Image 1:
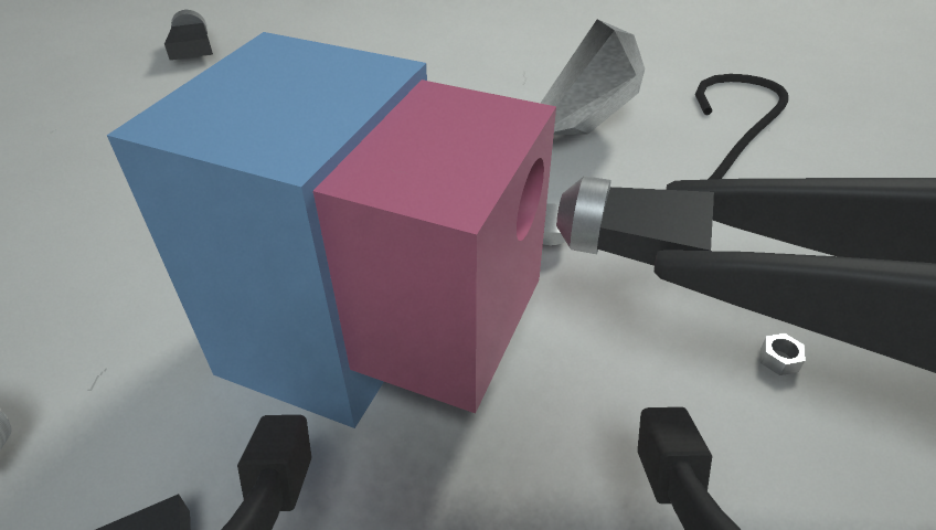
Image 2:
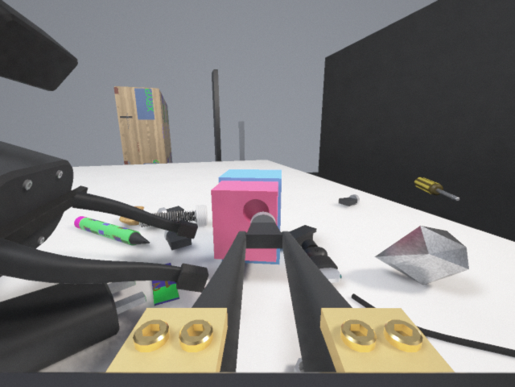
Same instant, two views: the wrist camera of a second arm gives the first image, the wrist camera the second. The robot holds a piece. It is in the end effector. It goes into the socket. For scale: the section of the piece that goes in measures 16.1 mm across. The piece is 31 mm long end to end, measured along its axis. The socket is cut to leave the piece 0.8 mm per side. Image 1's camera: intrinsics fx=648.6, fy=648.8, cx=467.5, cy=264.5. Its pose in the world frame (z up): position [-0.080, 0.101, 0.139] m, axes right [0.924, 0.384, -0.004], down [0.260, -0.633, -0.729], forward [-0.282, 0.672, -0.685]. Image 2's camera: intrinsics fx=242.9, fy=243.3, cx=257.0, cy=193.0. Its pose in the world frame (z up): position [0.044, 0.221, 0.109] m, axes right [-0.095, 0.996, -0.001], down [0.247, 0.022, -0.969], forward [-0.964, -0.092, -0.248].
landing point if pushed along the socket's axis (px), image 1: (536, 204)
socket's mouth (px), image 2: (255, 211)
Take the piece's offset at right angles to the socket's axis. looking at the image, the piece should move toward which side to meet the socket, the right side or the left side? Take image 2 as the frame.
the left side
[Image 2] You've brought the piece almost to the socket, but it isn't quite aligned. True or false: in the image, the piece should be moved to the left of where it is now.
True
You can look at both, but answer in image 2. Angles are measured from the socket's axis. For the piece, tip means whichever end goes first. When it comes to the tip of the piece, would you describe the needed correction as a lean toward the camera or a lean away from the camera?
Toward
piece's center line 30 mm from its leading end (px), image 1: (704, 233)
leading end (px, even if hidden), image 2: (262, 221)
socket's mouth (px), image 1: (530, 199)
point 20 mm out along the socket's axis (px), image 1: (625, 223)
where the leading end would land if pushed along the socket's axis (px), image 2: (263, 219)
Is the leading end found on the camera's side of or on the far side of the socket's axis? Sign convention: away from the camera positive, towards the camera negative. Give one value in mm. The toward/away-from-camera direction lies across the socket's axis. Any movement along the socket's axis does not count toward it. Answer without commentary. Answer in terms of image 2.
3.5
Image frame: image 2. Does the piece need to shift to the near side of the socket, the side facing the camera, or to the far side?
near
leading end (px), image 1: (560, 210)
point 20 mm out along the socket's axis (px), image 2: (252, 222)
